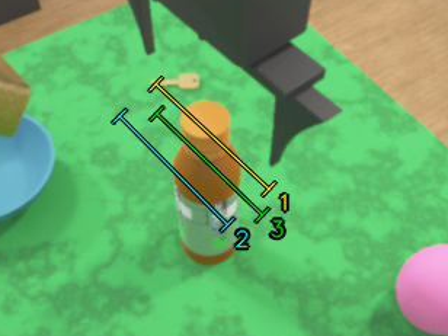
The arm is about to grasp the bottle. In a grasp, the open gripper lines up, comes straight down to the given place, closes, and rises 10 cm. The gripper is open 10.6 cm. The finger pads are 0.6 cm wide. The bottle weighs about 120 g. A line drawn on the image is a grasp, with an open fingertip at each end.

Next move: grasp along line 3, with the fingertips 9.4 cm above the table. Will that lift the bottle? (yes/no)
yes
